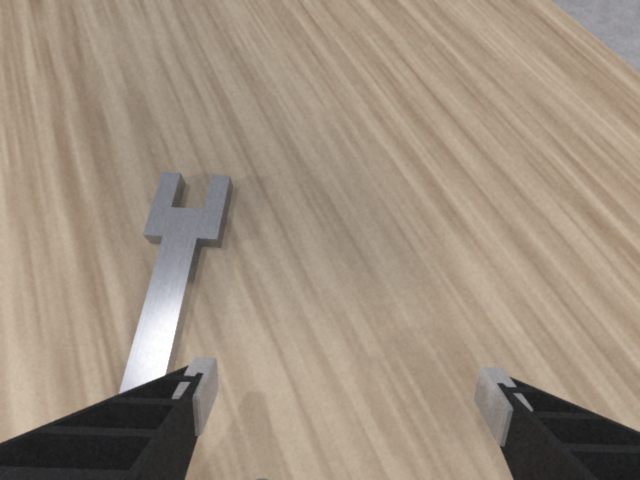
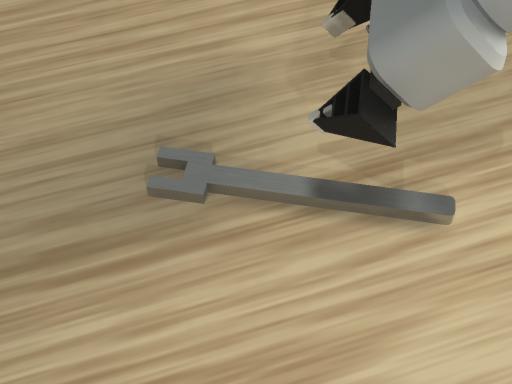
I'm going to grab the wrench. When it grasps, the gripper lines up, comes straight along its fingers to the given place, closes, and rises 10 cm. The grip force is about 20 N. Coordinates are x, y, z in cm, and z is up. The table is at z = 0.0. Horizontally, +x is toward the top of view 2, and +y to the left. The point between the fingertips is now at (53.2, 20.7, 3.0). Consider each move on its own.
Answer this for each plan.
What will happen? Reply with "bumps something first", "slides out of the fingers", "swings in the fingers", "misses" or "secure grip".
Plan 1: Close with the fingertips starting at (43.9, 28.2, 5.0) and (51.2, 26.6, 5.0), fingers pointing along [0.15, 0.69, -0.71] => misses
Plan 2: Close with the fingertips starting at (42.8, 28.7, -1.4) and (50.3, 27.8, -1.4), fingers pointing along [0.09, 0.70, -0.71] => bumps something first
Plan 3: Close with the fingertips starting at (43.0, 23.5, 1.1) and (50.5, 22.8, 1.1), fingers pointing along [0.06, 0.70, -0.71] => secure grip
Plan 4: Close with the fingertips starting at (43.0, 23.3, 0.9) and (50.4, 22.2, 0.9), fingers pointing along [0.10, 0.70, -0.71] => secure grip
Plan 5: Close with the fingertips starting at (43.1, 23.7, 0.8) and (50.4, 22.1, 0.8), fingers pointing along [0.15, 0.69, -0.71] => secure grip
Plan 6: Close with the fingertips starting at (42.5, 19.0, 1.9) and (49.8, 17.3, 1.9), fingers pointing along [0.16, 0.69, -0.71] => misses
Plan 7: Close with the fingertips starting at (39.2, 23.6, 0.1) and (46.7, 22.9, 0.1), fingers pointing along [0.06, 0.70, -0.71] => bumps something first
